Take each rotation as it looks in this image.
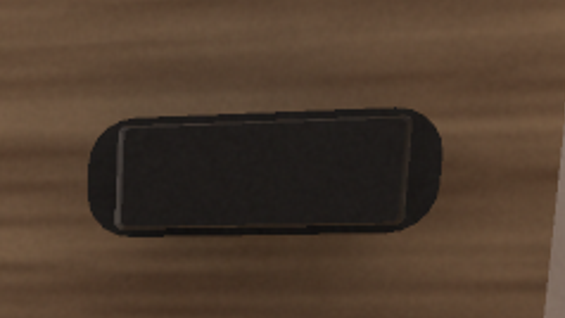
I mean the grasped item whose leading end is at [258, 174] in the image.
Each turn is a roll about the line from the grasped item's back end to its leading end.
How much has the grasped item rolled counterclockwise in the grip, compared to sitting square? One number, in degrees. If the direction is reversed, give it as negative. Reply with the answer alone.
-20
